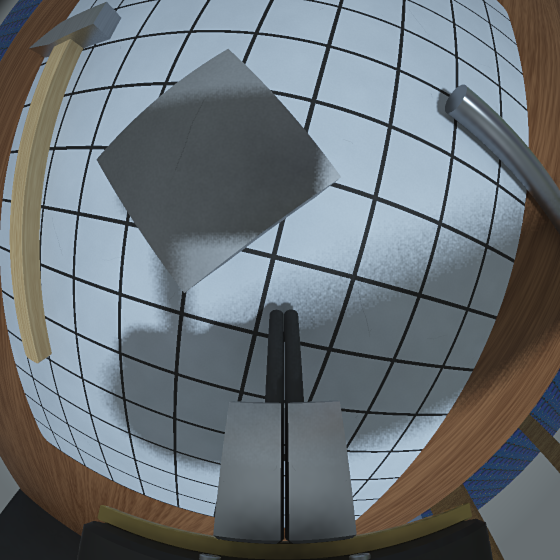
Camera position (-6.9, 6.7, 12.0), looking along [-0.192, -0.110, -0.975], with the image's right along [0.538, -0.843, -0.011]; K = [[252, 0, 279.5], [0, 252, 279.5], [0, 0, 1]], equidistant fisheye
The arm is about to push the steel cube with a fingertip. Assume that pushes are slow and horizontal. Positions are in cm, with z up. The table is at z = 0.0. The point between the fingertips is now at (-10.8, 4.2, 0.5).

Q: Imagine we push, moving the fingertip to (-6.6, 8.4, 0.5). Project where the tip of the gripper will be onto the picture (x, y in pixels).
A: (255, 198)

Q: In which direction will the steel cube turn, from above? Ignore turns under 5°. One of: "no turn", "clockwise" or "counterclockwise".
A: counterclockwise

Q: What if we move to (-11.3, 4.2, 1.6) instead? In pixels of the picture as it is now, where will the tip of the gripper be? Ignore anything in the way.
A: (277, 337)

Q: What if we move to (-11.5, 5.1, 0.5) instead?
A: (260, 322)
